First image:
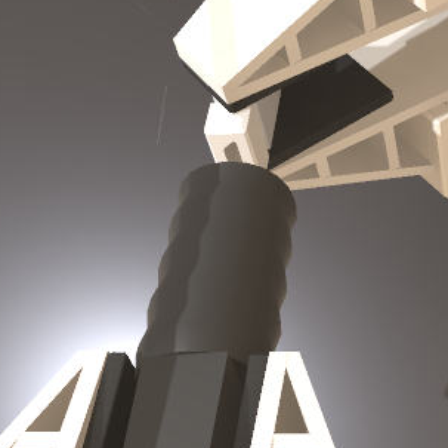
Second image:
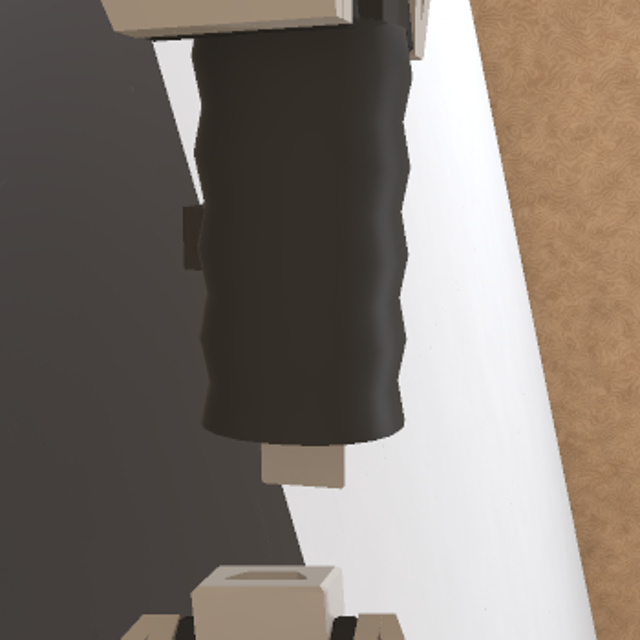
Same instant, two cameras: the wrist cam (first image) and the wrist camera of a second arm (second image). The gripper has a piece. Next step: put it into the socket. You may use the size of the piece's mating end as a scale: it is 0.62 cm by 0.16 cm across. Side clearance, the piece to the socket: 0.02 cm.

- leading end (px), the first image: (243, 180)
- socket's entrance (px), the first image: (234, 159)
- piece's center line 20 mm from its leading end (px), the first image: (220, 298)
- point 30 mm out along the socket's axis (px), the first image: (195, 342)
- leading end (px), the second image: (305, 483)
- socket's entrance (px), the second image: (268, 575)
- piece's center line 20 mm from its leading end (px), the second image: (305, 211)
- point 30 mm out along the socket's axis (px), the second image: (236, 188)
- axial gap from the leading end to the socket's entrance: 8.5 mm
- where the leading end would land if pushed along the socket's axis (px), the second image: (313, 590)
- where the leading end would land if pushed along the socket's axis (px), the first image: (252, 133)

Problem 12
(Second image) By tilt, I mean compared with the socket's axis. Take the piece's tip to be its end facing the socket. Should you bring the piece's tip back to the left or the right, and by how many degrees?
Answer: The right, 4°

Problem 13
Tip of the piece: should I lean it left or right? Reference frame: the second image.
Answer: Right.

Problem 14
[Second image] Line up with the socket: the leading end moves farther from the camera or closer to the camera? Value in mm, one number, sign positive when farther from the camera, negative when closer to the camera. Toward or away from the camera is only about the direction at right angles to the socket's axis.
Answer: +4.8

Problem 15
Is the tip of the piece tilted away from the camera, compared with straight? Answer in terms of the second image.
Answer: Yes

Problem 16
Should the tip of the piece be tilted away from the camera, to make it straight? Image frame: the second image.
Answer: No

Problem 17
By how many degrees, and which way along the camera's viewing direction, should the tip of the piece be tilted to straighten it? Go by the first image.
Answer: 5° toward the camera

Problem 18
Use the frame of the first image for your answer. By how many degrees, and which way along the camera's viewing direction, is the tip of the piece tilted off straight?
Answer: 5° away from the camera
